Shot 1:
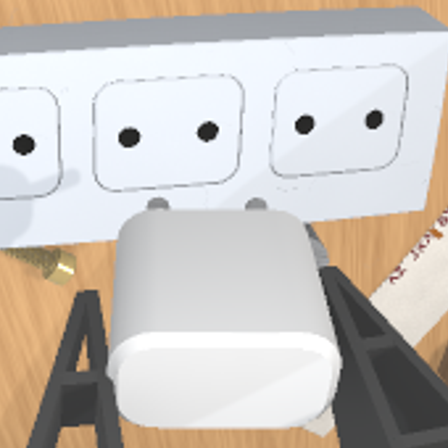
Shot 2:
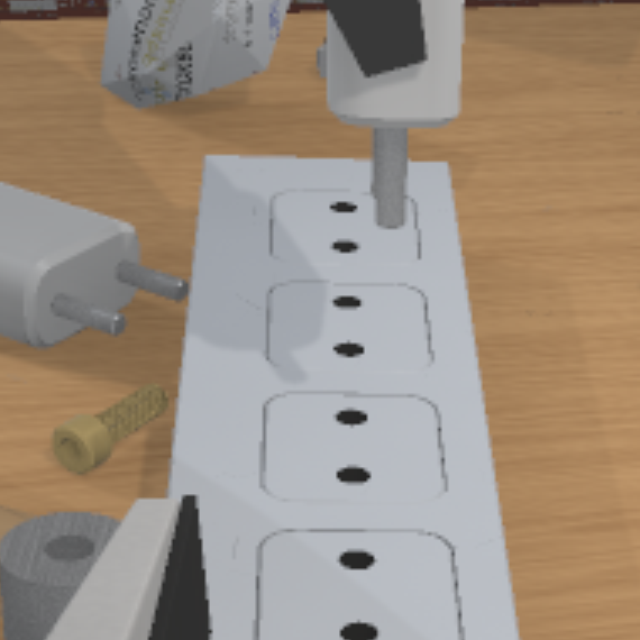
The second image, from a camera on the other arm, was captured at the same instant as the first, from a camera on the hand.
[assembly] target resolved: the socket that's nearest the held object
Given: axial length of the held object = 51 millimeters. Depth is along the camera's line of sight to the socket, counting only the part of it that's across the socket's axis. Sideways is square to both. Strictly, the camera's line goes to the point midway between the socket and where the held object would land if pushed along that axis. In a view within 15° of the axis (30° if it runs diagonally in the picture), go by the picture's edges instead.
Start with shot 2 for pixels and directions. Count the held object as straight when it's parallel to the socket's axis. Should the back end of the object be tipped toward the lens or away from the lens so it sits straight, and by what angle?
Toward the lens, 10°
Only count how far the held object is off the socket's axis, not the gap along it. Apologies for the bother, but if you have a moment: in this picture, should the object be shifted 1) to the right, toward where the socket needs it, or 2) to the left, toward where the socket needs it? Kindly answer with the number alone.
2
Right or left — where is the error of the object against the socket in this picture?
Right
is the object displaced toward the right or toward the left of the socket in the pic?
toward the right
